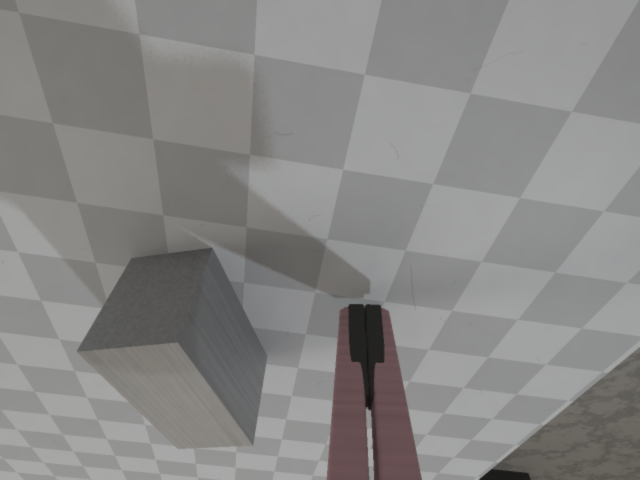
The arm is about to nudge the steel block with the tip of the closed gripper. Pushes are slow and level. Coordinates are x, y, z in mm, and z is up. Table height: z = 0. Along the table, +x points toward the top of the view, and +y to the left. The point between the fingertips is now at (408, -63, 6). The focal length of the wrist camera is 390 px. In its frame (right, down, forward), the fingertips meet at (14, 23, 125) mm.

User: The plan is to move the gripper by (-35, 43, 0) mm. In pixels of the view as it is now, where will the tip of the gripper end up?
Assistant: (243, 366)

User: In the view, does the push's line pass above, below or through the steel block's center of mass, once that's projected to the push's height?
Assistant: Below it

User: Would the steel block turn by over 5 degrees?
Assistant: Yes.

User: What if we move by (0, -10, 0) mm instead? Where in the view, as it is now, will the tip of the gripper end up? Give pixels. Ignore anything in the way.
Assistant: (395, 313)
